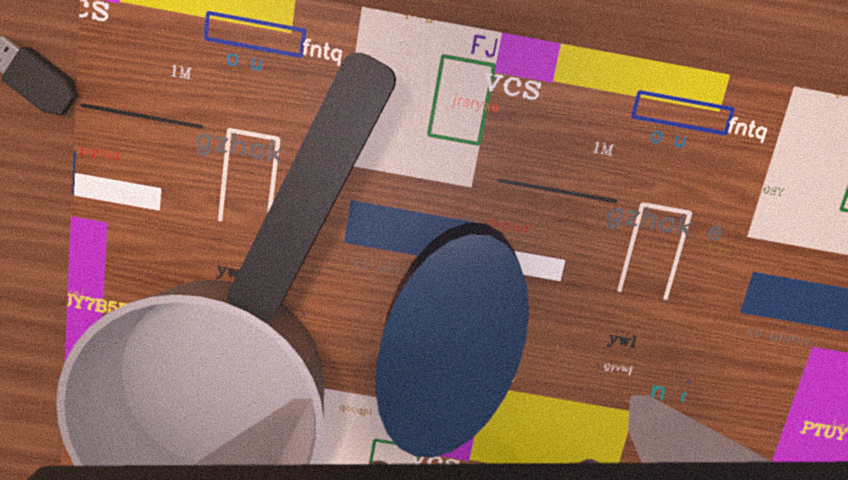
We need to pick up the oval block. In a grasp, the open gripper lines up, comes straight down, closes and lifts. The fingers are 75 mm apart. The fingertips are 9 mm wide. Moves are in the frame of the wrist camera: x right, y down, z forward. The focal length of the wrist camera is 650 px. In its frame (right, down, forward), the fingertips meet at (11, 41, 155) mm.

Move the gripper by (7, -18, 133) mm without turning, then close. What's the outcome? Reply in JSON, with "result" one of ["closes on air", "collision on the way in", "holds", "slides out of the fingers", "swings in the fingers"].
{"result": "closes on air"}
